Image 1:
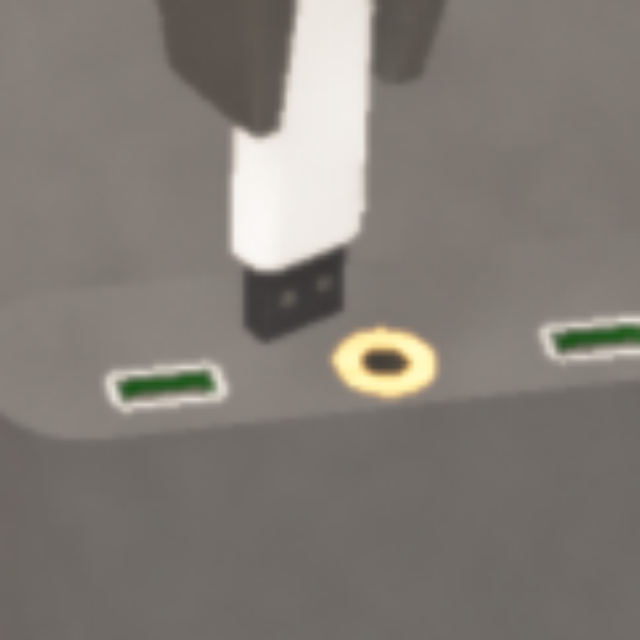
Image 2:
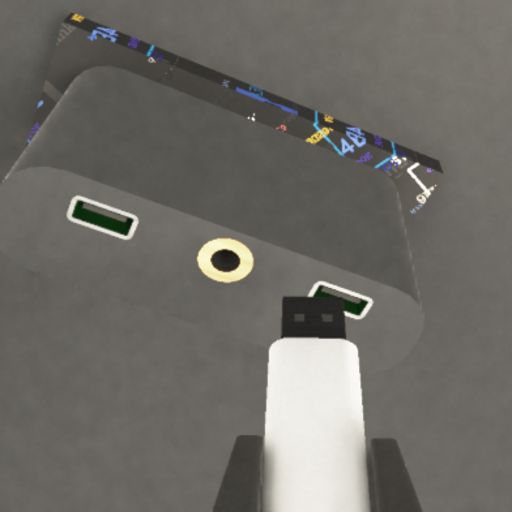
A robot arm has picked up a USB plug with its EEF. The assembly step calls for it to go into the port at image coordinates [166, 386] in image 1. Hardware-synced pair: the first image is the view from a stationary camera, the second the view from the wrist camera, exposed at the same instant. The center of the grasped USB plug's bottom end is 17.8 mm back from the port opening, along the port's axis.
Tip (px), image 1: (292,320)
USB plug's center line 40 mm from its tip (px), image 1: (304,36)
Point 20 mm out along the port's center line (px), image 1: (173,259)
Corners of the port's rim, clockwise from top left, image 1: (112,378), (210,368), (220,394), (121,404)
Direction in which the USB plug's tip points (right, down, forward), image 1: [0.00, 0.75, 0.66]
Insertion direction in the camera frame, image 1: [-0.03, 0.73, 0.69]
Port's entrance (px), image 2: (339,300)
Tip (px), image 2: (312,303)
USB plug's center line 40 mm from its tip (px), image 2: (315,501)
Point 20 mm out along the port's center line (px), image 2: (344,367)
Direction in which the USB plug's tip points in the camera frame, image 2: [0.01, -0.53, 0.85]
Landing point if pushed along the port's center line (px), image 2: (311,247)
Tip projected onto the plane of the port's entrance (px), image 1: (283,433)
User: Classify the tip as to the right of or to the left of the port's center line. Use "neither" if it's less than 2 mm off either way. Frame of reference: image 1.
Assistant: Right
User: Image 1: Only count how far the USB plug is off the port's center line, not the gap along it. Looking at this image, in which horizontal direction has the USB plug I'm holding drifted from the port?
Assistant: To the right.
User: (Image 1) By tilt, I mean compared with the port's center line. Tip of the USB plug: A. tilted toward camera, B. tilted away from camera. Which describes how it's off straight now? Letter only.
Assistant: A
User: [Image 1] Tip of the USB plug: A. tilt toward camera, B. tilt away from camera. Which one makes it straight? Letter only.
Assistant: B
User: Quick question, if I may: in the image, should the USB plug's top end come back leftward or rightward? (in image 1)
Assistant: It should come back 2.0° rightward.
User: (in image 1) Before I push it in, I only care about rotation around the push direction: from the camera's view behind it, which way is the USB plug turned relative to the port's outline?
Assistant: Counterclockwise
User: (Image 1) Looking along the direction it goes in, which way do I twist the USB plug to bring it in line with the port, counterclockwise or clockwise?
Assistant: Twist it 22.8° clockwise.
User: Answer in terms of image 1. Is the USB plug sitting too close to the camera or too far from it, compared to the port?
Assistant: Too close
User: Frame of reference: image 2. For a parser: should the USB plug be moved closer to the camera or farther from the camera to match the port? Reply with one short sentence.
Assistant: It should be moved farther from the camera.
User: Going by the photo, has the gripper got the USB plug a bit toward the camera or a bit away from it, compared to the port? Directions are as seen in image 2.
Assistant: A bit toward the camera, 16 mm.
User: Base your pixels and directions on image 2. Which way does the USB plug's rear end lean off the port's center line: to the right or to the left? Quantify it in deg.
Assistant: 0.0°
